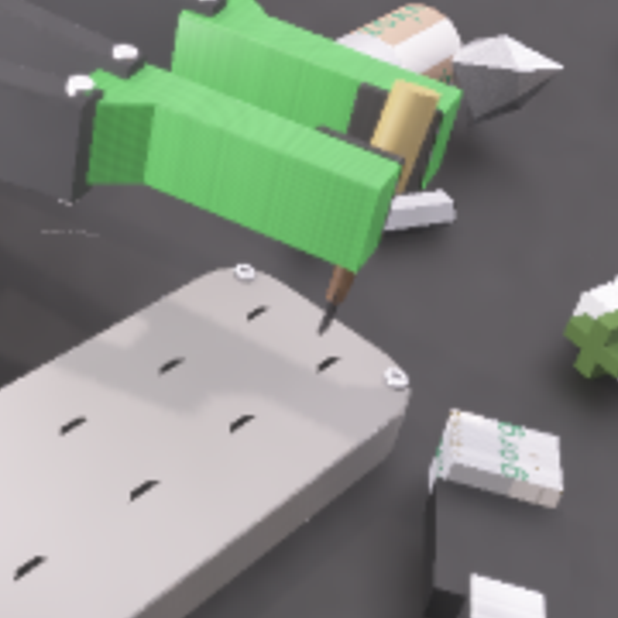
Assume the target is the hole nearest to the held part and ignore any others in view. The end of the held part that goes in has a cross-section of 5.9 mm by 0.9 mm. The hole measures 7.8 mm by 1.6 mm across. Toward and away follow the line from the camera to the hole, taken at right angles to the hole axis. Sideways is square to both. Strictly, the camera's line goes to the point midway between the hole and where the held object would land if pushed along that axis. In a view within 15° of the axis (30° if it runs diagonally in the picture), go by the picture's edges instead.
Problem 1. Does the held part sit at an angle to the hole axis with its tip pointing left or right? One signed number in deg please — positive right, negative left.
-5
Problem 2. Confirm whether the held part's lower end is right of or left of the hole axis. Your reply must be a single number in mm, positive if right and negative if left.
-2.5
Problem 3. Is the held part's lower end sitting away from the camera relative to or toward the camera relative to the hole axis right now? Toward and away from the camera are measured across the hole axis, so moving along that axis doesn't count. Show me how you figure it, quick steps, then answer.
Tip at [321, 332], hole at [327, 363]
Gap along the axis ≈ 11.7 mm
Pushed straight in, it lands at [309, 376]
Its miss has a component of 18.5 px toward the camera
Scale that way ≈ 3.44 px/mm
Offset = 18.5 / 3.44 = 5.4 mm
Answer: toward
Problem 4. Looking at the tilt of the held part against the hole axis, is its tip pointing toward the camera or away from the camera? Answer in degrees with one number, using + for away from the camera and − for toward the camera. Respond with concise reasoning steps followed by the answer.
If it were straight, the held part would be seen about 50° from end-on
It's seen about 71° from end-on
Its back end leans 71 - 50 = 21° away from the camera, so its tip points toward the camera
Answer: -21
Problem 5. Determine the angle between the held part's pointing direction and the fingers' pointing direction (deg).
90°
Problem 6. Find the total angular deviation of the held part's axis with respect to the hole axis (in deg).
22°
